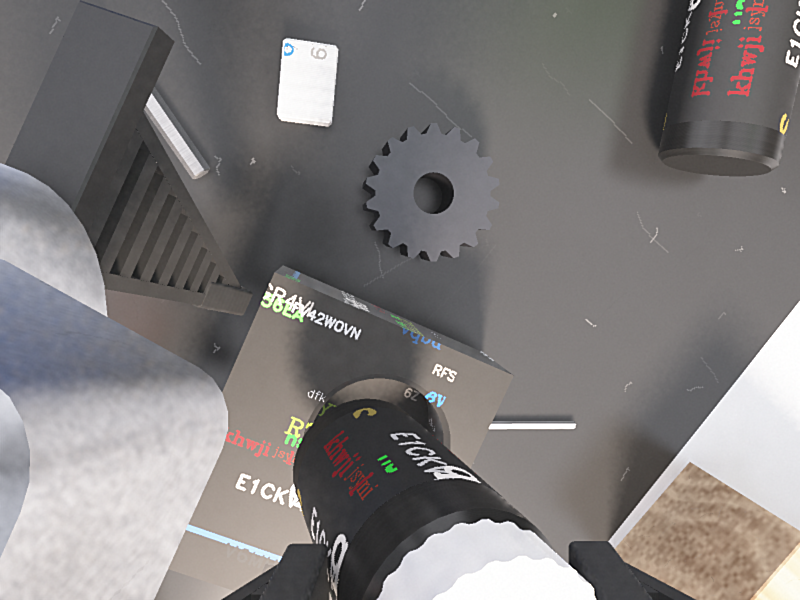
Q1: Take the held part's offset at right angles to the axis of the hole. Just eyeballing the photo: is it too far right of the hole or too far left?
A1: It's too far left.

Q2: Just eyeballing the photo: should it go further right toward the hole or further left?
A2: It should go further right.

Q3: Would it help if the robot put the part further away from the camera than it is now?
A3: Yes

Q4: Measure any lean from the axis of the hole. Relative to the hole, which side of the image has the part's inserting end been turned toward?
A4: Left

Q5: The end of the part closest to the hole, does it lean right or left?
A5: It leans left.
